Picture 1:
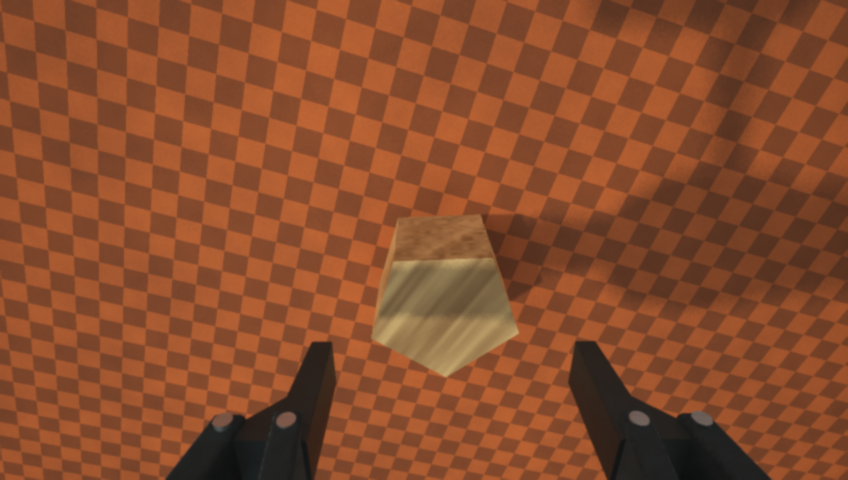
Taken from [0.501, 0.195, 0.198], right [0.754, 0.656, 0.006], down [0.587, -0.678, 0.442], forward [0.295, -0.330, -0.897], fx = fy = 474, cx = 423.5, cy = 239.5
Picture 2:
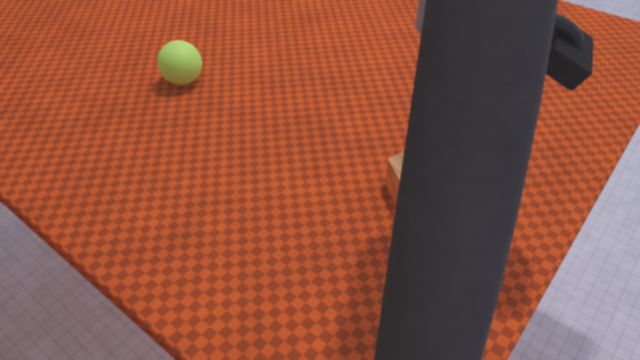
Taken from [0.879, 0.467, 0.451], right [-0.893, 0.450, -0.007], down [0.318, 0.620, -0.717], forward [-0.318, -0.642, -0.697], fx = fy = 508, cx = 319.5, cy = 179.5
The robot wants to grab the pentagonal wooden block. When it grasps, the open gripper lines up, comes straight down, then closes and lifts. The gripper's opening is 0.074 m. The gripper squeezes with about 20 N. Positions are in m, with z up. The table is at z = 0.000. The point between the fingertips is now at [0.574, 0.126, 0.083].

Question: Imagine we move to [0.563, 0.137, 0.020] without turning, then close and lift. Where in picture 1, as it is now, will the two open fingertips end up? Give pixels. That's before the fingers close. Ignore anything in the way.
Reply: [353, 231] and [531, 231]

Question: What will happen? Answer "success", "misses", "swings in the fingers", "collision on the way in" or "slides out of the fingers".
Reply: success
